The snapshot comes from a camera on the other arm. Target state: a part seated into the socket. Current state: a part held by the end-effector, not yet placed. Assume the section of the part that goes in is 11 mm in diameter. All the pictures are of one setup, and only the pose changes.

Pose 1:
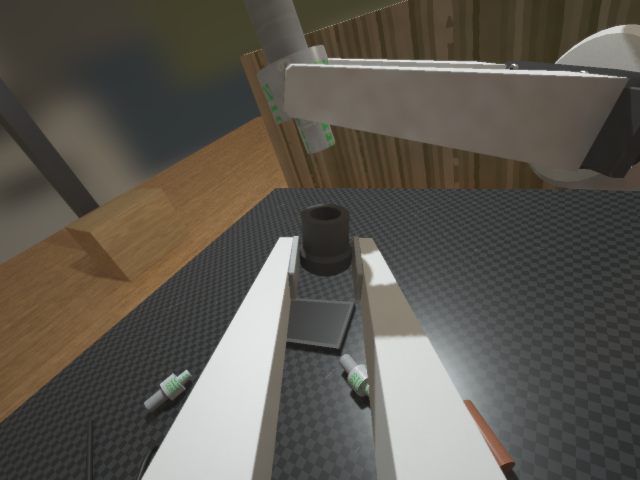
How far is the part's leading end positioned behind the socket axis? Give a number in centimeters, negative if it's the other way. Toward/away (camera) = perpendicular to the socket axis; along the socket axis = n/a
+0.52

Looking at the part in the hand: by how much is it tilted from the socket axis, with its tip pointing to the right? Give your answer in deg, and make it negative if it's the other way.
+20
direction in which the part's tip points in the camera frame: [0.35, 0.86, 0.38]

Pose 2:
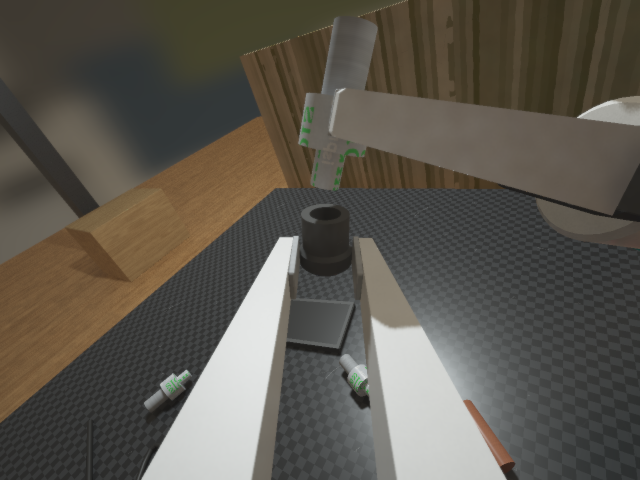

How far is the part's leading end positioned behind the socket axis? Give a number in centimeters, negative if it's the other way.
0.00

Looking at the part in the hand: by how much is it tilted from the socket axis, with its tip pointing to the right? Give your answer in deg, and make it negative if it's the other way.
-12
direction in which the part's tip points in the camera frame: [-0.19, 0.93, 0.33]
